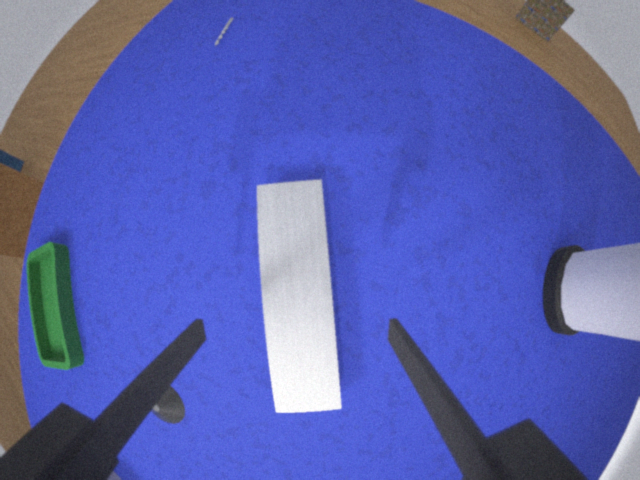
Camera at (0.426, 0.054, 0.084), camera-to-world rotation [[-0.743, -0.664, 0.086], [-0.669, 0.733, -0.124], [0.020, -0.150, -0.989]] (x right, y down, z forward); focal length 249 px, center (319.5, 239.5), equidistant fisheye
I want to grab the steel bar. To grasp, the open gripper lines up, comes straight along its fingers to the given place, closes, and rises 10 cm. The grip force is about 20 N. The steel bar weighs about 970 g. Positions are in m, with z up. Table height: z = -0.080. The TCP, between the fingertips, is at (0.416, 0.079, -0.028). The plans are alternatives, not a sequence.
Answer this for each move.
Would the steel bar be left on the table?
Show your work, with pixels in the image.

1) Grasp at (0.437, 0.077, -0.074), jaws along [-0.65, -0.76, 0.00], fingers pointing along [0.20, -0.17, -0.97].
Open fingertips: (215, 297) and (344, 283)
Their height above the table: 0.006 m
Way in: clear.
The fingers overlap it by 0.018 m from their tips.
Width at the pads: 0.039 m
Once gripped, the pads press on it head-on.
Weight: about 970 g
Center of mass: (298, 299)
The pads can hold that.
Answer: No

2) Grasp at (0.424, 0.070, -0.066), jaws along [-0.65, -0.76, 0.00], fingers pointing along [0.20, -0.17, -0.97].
Open fingertips: (231, 305) and (369, 289)
Their height above the table: 0.014 m
Way in: clear.
The fingers overlap it by 0.010 m from their tips.
Width at the pads: 0.040 m
Once gripped, the pads press on it head-on.
Weight: about 970 g
Center of mass: (298, 299)
The pads can hold that.
Answer: No

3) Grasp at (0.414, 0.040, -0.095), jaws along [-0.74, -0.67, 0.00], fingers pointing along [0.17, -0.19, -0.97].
Open fingertips: (280, 273) and (397, 272)
Their height above the table: -0.015 m
Way in: a finger hits the steel bar at (270, 297).
Answer: Yes

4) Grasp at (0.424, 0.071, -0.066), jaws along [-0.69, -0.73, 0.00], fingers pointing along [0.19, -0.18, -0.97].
Open fingertips: (230, 302) and (368, 293)
Their height above the table: 0.014 m
Way in: clear.
The fingers overlap it by 0.010 m from their tips.
Width at the pads: 0.039 m
Once gripped, the pads press on it head-on.
Weight: about 970 g
Center of mass: (298, 299)
The pads can hold that.
Answer: No

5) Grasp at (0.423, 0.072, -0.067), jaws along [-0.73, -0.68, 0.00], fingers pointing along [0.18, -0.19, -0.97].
Open fingertips: (231, 300) and (369, 299)
Their height above the table: 0.013 m
Way in: clear.
The fingers overlap it by 0.011 m from their tips.
Width at the pads: 0.040 m
Once gripped, the pads press on it head-on.
Weight: about 970 g
Center of mass: (298, 299)
The pads can hold that.
Answer: No
